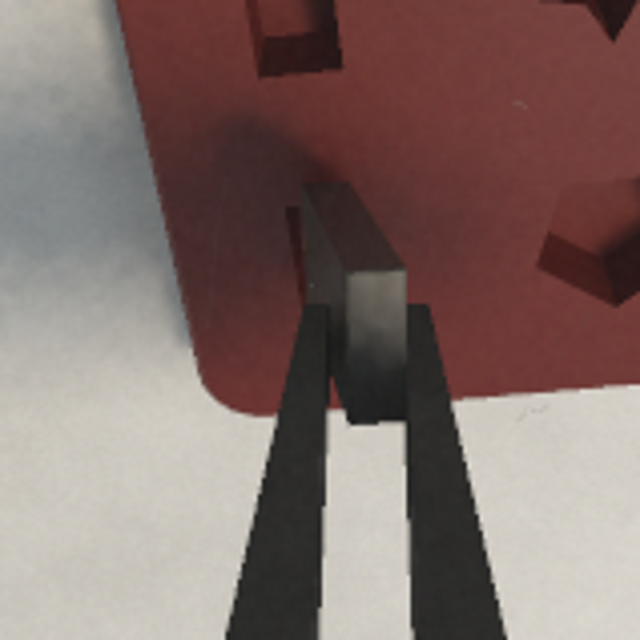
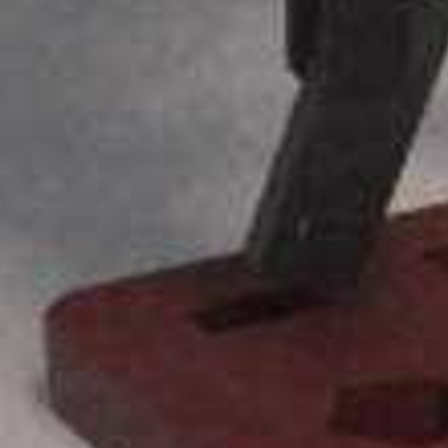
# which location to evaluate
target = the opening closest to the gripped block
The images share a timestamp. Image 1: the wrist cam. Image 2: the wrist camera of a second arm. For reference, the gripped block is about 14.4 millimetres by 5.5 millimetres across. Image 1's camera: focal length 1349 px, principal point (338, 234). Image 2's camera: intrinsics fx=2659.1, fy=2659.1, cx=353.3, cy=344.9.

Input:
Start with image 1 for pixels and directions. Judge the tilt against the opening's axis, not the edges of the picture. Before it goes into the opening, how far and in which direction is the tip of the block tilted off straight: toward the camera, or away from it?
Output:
19° away from the camera

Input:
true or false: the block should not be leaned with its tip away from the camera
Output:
true

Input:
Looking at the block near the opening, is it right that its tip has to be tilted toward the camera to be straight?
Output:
Yes

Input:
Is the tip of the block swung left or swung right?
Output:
It's swung left.

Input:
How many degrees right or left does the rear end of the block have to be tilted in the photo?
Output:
7° left.

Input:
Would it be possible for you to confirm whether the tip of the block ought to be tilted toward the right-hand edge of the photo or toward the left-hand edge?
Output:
It ought to be tilted toward the right-hand edge.

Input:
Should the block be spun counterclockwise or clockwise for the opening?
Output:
Counterclockwise

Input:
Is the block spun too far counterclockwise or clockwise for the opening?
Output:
Clockwise

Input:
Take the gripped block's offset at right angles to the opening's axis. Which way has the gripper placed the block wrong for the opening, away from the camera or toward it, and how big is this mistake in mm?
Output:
Toward the camera, 6 mm.
